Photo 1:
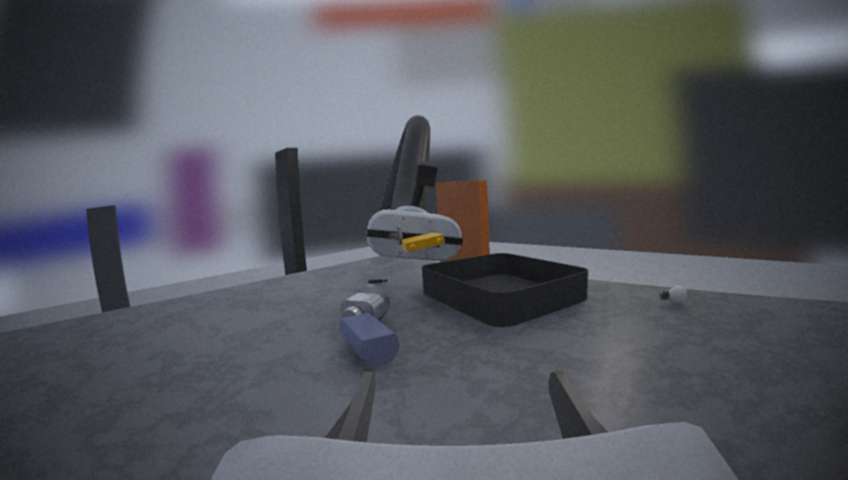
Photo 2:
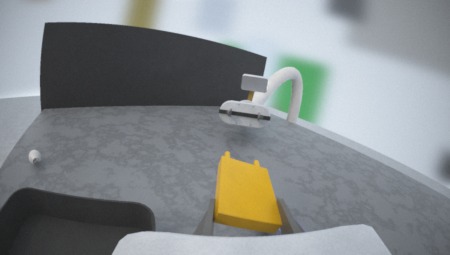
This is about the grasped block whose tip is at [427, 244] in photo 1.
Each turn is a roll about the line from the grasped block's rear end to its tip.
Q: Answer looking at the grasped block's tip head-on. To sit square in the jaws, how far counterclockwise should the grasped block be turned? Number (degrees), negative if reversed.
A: -18.1
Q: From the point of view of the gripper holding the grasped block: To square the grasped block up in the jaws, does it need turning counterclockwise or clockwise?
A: counterclockwise
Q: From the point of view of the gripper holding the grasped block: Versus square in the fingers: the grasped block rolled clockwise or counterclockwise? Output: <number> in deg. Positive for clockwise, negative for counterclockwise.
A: +18.1
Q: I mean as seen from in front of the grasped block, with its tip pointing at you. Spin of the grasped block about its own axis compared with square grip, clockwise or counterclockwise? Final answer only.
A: counterclockwise
